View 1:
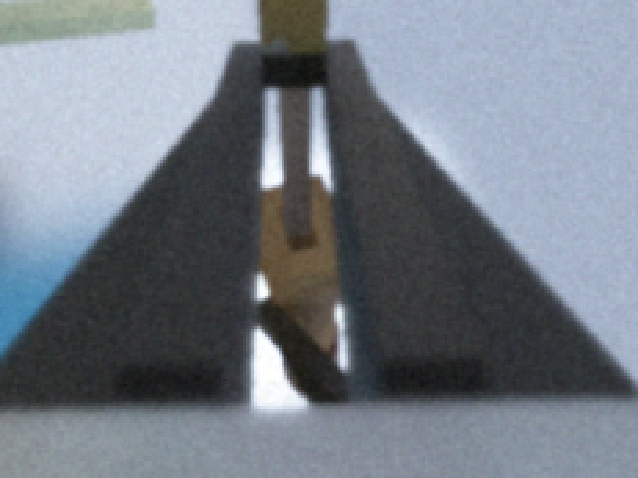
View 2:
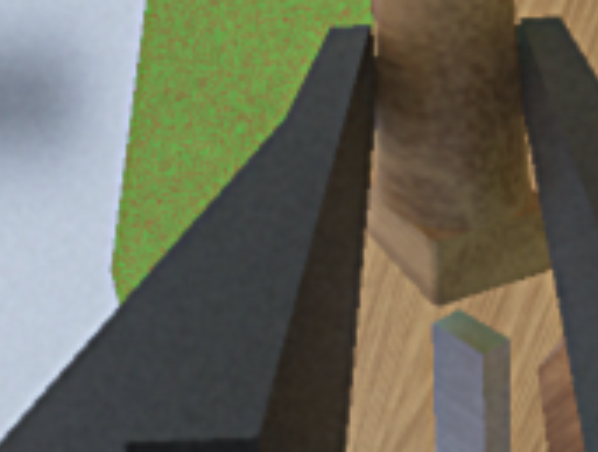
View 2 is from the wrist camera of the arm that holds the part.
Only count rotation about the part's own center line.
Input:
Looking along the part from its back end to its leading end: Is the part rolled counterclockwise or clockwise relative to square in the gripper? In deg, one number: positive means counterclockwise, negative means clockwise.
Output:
26

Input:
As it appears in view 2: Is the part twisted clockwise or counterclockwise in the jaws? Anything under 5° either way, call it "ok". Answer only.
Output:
counterclockwise

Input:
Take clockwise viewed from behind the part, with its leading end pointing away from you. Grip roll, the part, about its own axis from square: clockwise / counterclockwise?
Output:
counterclockwise

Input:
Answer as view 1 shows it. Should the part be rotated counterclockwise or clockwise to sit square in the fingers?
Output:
counterclockwise
